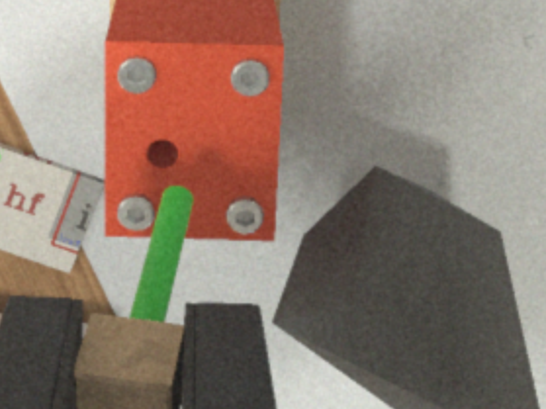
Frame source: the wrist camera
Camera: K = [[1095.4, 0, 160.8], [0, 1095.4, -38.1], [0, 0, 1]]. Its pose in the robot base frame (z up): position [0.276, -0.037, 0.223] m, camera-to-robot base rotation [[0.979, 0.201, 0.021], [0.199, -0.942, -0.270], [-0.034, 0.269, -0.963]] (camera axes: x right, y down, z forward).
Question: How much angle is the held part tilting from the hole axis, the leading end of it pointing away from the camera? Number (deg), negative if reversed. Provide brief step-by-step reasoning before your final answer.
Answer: If it were straight, the held part would be seen about 28° from end-on
It's seen about 41° from end-on
Its rear end leans 41 - 28 = 13° away from the camera, so its leading end points toward the camera
Answer: -13
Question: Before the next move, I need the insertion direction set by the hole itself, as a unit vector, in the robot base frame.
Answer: [0.00, 0.00, -1.00]
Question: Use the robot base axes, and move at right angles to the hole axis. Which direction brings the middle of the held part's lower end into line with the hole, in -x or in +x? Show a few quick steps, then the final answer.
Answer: Move right ≈ -3.0 mm, along [0.99, 0.15, 0.00]
Move away from the camera ≈ 0.0 mm, along [0.15, -0.99, 0.00]
x: -3.0 × 0.99 + 0.0 × 0.15 = -3.0 mm
Answer: -x
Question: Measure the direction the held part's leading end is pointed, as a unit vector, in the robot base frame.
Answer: [0.10, 0.23, -0.97]
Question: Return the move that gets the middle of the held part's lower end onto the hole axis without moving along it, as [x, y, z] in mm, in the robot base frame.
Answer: [-2.9, -0.5, 0.0]
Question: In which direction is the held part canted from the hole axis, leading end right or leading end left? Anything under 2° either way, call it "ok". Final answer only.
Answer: Right
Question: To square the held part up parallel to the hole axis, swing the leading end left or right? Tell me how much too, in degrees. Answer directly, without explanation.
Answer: Left, 8°
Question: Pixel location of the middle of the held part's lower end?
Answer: (177, 198)
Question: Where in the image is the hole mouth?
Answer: (162, 154)
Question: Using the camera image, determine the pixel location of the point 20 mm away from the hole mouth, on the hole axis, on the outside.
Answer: (158, 211)
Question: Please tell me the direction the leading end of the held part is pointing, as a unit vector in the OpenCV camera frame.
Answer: [0.18, -0.46, 0.87]
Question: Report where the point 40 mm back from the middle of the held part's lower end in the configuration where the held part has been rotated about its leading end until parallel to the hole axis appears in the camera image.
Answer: (171, 351)
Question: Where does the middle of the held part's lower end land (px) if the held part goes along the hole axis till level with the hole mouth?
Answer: (179, 155)
